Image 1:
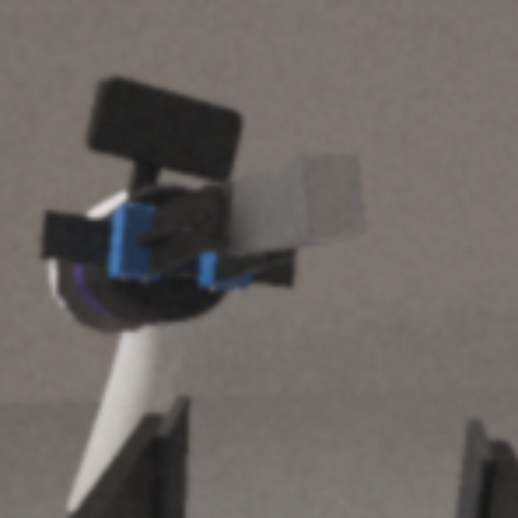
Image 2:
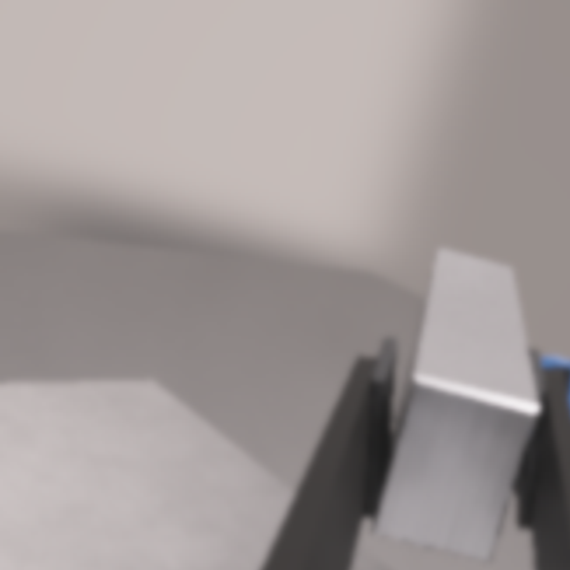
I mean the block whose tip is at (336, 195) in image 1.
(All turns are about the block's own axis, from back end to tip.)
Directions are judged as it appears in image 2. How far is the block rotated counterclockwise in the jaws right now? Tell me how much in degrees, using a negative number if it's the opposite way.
-11
